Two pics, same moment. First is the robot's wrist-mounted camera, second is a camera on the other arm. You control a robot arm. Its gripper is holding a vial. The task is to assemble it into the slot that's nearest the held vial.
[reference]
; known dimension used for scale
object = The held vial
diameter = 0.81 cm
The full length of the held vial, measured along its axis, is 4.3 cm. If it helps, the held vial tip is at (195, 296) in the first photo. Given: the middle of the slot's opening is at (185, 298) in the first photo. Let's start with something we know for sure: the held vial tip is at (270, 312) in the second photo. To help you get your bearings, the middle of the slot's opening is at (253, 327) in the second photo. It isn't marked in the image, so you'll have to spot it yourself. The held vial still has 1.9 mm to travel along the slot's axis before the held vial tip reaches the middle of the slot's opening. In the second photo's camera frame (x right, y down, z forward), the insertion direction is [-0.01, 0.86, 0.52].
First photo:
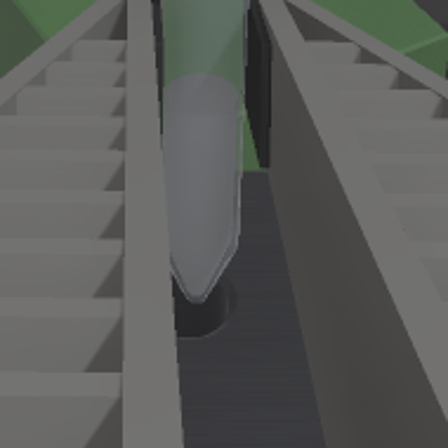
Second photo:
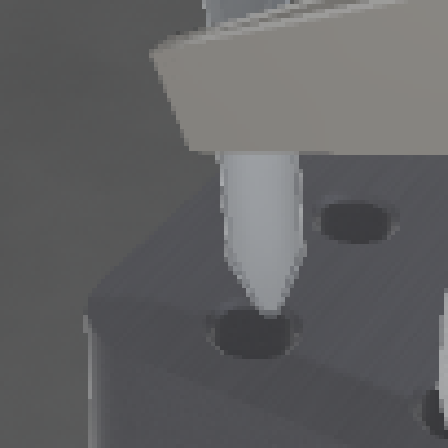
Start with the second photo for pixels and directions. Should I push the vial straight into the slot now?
Not yet. Swing the vial's tail end 5° right and 3° towards the camera, pivoting on its tip. Move the vial 1.7 mm left. Then push it straight in.
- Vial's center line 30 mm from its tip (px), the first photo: (202, 47)
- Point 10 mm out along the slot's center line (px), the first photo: (187, 228)
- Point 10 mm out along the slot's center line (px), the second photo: (256, 249)
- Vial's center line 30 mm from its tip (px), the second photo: (251, 55)
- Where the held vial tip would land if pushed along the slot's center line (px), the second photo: (269, 326)
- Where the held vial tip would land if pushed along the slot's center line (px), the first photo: (195, 309)
